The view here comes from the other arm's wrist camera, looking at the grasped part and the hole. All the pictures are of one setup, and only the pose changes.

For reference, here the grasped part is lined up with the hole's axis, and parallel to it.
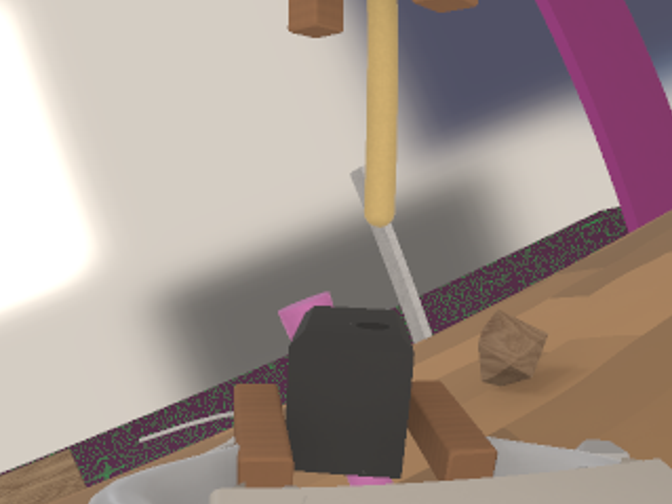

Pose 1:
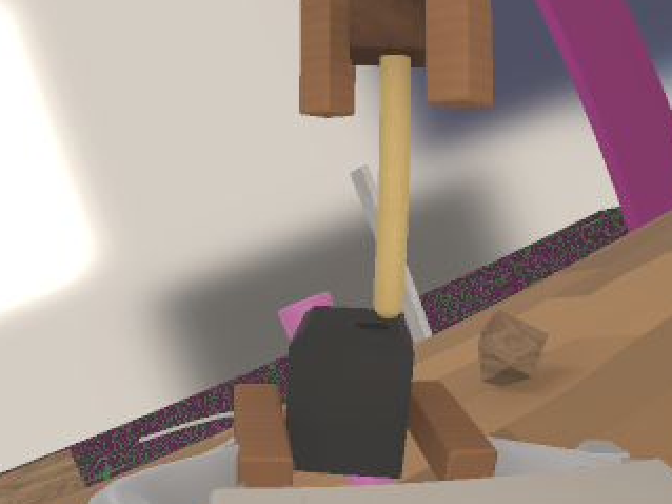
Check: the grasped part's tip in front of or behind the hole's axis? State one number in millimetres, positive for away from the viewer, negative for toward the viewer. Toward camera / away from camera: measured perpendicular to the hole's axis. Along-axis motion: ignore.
0.8
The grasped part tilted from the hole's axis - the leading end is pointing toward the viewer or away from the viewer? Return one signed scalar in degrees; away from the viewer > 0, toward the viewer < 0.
-0.2
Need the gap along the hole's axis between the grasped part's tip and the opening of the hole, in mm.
1.5 mm

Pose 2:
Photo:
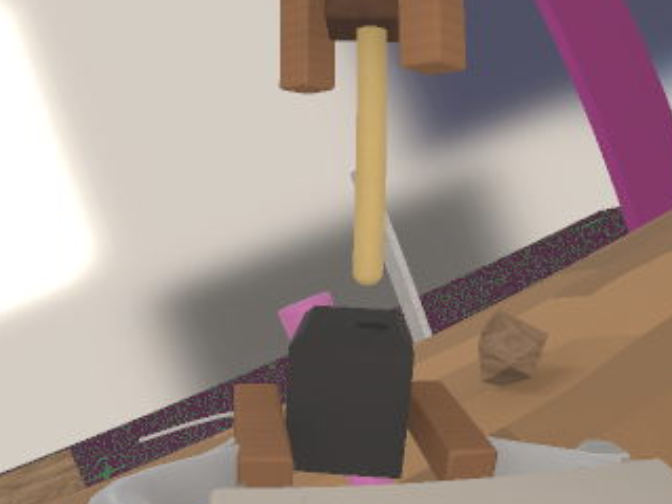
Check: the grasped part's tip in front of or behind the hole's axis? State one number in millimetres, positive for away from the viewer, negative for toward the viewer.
1.8
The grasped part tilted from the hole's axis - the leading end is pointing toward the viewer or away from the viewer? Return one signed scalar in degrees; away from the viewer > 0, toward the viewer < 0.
-1.6
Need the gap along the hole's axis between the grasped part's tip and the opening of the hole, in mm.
7.2 mm

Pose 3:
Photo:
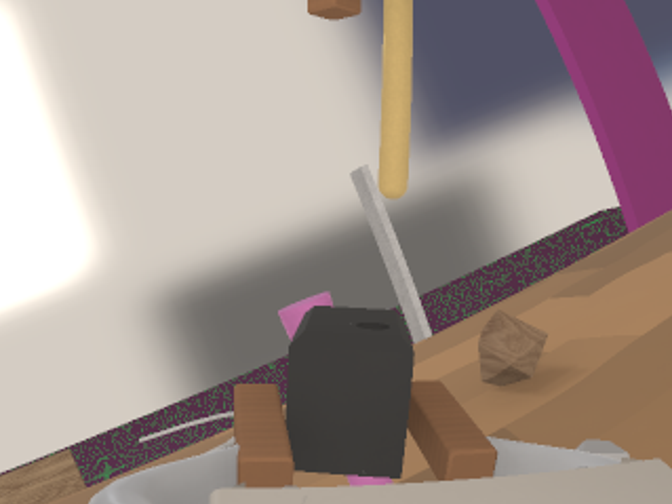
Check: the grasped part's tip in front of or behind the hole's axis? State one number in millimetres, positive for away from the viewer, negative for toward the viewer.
4.1
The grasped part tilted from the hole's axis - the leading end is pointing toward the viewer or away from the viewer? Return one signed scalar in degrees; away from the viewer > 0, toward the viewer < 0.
-0.9
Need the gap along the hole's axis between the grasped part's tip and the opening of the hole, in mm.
23.2 mm

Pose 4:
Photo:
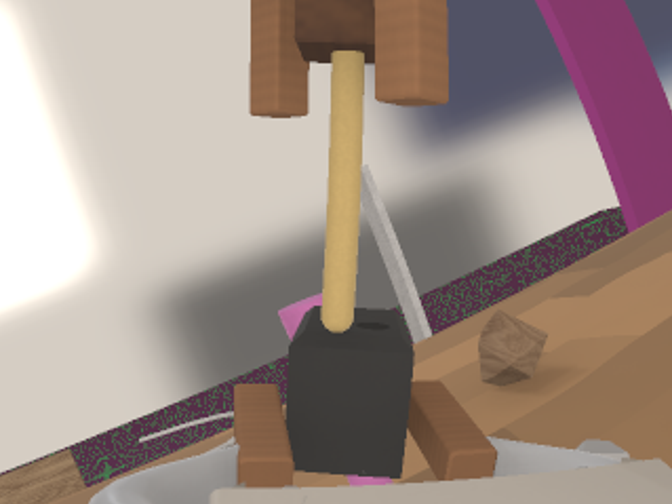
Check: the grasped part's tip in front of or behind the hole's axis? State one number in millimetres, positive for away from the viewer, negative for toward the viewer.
-7.8
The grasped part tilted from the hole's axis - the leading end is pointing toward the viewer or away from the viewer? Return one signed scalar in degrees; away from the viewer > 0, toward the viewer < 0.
-0.6
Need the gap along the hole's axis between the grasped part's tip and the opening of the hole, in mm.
0.2 mm

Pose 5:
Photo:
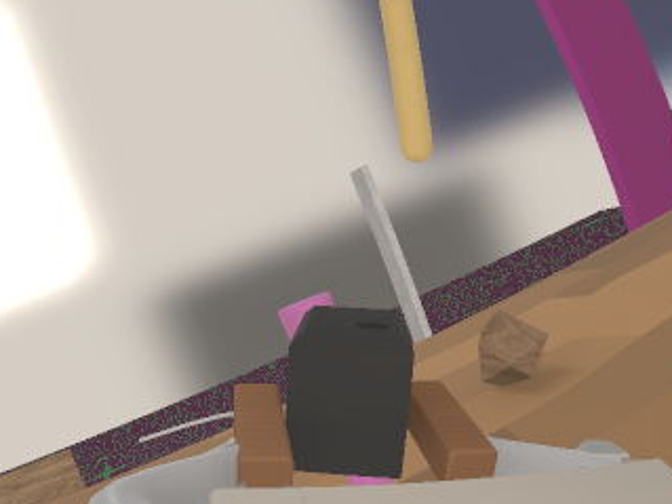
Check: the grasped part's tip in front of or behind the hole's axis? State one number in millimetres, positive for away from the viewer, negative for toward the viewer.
-5.2
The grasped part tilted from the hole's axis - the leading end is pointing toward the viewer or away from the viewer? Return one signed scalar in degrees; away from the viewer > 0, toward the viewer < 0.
2.3
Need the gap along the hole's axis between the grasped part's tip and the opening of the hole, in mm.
29.8 mm

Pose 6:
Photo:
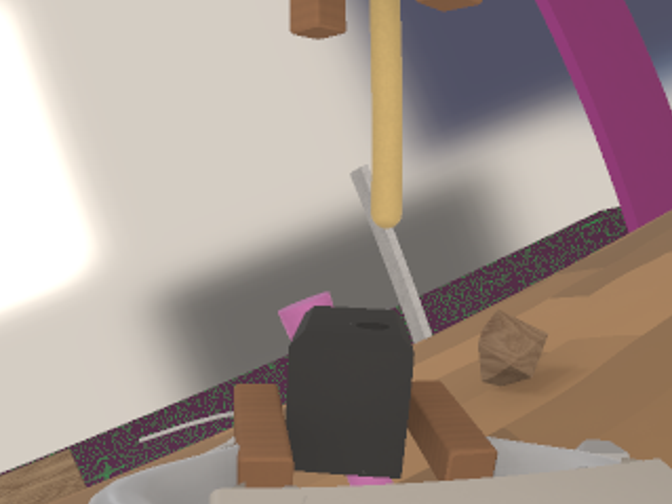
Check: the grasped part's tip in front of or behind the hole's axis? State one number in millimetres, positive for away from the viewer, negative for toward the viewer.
-0.7
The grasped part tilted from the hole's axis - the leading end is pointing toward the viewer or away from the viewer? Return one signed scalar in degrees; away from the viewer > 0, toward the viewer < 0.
0.0
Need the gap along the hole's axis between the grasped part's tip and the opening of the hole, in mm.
18.0 mm

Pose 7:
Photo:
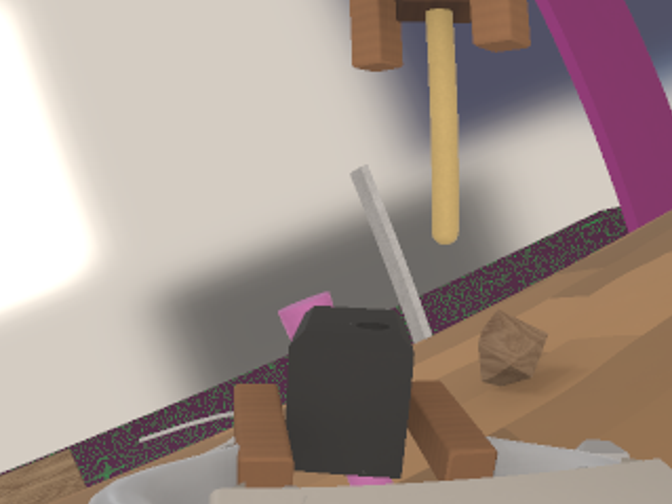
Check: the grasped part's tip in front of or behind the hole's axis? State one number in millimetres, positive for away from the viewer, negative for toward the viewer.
15.0
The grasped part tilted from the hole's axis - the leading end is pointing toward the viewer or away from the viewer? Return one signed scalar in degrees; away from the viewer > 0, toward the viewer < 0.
-0.1
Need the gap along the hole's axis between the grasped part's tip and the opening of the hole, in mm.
14.6 mm
